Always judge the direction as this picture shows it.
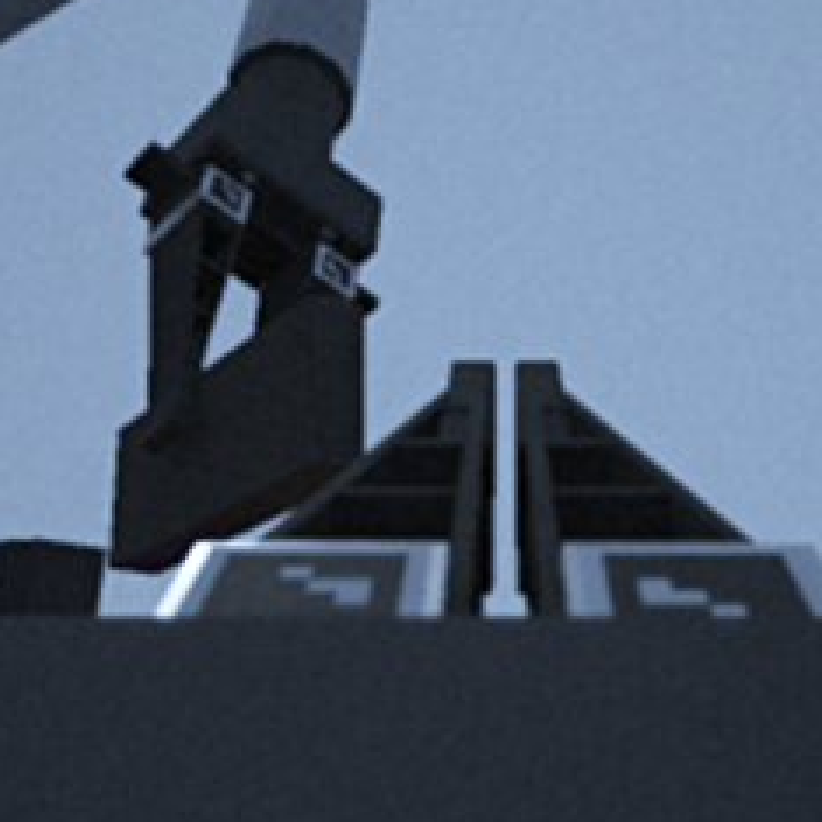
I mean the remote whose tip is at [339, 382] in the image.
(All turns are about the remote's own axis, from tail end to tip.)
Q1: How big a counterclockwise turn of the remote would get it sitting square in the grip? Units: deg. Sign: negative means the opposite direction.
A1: -18
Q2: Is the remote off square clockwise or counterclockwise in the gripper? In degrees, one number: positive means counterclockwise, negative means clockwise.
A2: 18
